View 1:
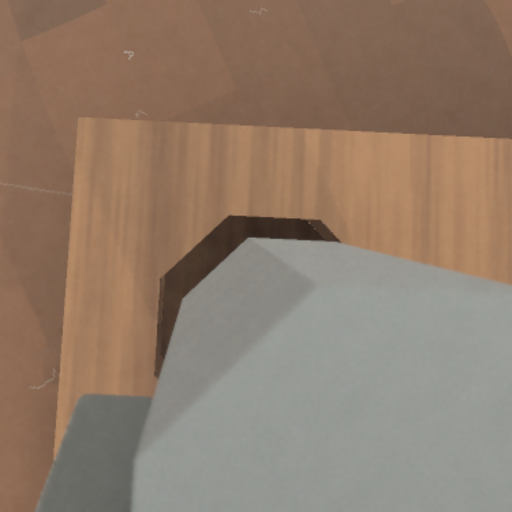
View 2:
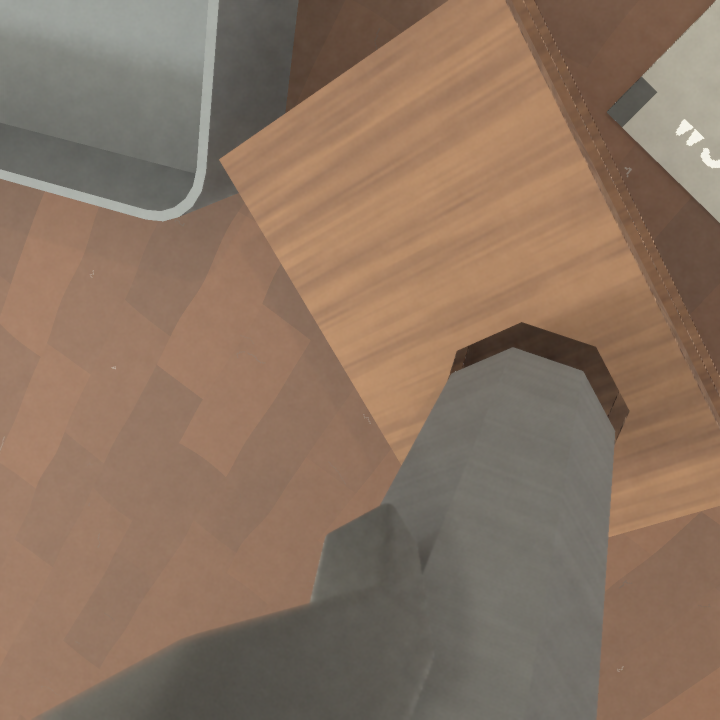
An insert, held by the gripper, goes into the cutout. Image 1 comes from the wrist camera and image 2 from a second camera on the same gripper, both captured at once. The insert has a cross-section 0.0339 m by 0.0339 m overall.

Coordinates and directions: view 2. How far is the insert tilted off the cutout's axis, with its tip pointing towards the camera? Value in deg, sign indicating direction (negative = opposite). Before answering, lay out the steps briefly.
Tip at (520, 430)
50 mm back along its center line: (474, 587)
If it were straight, that would be at (472, 585)
The difference has a component of 1.6 px away from the camera
At about 5.33 px/mm, that's 1.6 / 5.33 = 0.3 mm
Its tail end leans asin(0.3 / 50) = 0° that way
=> 0
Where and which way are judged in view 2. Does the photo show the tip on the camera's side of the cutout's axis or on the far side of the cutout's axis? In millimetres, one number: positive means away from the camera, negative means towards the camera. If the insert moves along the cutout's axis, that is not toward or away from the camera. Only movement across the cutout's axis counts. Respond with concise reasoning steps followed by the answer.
Tip at (520, 430), cutout at (529, 411)
Gap along the axis ≈ 13.7 mm
Pushed straight in, it lands at (529, 402)
Its miss has a component of 8.5 px towards the camera
Scale that way ≈ 4.06 px/mm
Offset = 8.5 / 4.06 = 2.1 mm
=> -2.1
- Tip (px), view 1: (288, 349)
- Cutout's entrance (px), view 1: (270, 332)
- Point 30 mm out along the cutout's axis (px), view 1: (284, 357)
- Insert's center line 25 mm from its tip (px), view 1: (302, 374)
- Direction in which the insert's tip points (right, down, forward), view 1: [-0.01, 0.18, 0.98]
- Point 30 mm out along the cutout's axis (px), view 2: (508, 480)
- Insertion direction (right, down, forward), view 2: [0.32, -0.38, 0.87]
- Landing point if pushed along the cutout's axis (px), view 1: (281, 339)
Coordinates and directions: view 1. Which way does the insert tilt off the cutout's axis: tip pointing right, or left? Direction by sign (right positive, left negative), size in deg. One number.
0
